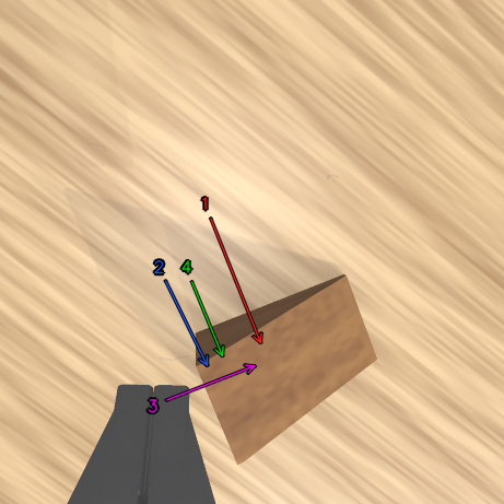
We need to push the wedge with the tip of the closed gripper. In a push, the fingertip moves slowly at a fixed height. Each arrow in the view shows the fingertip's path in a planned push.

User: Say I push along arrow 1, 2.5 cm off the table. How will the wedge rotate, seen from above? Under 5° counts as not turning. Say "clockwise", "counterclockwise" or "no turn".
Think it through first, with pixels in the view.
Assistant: The push goes from (210, 218) to (260, 342).
In the view, it goes mostly down.
The center of mass is at (269, 364). Projected to the push's height, it's at (274, 375).
The push's line passes through the center of mass.
Pushing down, through the center of mass, slides it with almost no turn.
Answer: no turn
